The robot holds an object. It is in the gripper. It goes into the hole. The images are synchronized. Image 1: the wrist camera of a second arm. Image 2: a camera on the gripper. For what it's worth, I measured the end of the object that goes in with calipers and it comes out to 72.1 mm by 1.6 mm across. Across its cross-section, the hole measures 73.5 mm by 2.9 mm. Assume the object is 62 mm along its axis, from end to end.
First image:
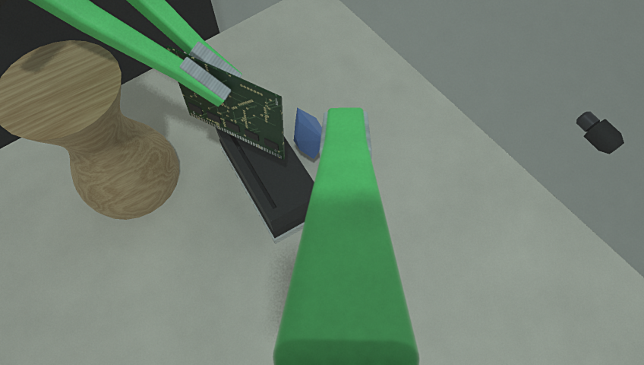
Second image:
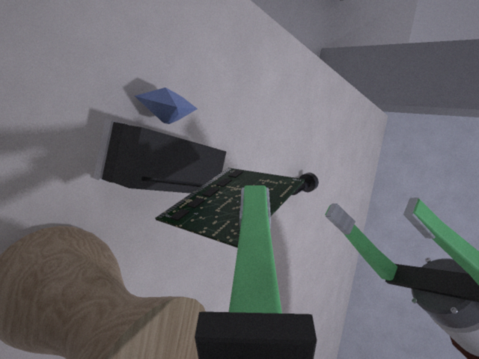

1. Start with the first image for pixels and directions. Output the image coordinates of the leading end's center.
[236, 136]
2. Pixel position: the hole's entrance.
[250, 166]
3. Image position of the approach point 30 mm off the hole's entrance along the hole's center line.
[243, 143]
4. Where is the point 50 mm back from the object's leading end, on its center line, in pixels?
[225, 85]
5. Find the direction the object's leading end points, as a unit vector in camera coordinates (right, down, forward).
[-0.05, 0.48, 0.88]
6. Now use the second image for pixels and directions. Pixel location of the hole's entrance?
[182, 183]
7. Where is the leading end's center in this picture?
[196, 190]
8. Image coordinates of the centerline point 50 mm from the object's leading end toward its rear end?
[258, 204]
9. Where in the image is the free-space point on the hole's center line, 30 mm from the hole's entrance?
[212, 192]
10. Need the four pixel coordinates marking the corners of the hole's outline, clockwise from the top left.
[142, 176], [213, 185], [213, 188], [141, 180]
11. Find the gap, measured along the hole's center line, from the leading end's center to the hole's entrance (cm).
2.51 cm
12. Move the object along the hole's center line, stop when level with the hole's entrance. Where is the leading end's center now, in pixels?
[171, 183]
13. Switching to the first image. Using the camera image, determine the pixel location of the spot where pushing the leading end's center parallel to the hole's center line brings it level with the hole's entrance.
[242, 155]
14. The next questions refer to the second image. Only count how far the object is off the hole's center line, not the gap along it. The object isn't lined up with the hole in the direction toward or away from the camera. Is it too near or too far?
Too near
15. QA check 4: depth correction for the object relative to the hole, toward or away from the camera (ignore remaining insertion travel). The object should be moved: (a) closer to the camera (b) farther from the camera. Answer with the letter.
b
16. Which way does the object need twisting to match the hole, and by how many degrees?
Clockwise, 32°
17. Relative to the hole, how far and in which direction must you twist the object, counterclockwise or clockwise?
Twist it 32° clockwise.
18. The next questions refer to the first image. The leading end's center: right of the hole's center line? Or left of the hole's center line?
left
